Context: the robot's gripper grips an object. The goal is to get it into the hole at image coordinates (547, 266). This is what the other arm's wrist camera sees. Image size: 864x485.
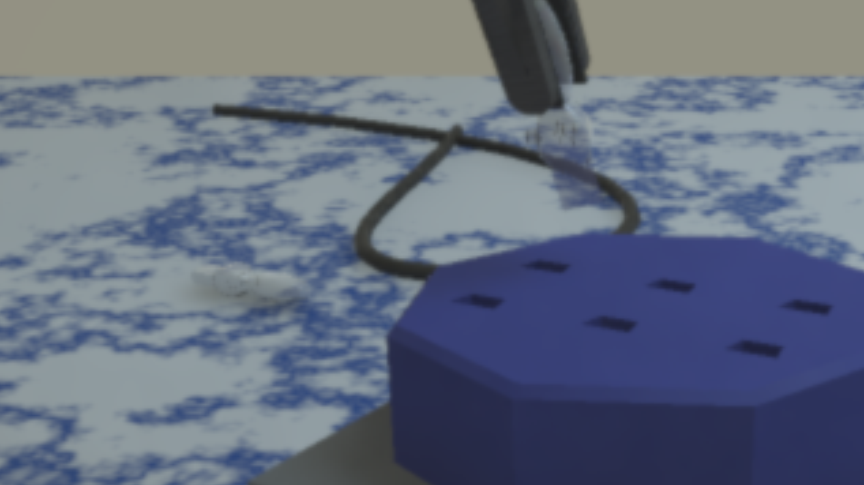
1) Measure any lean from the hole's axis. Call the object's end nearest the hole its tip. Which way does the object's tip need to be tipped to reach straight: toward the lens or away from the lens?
Toward the lens, by 13°.
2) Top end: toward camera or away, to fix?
away
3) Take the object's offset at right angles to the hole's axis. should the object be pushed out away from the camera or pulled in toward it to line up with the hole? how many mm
pulled in toward the camera, 5.3 mm
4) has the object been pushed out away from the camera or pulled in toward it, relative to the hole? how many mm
pushed out away from the camera, 5.3 mm
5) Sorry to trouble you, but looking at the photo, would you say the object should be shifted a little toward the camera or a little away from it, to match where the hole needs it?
toward
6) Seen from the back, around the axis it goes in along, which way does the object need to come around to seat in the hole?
Clockwise
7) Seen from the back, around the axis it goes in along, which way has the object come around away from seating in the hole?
Counterclockwise
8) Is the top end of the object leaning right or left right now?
Left
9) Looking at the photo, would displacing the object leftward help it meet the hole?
Yes
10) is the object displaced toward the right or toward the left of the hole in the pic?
toward the right
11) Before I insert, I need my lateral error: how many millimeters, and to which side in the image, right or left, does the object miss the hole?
7.0 mm, right
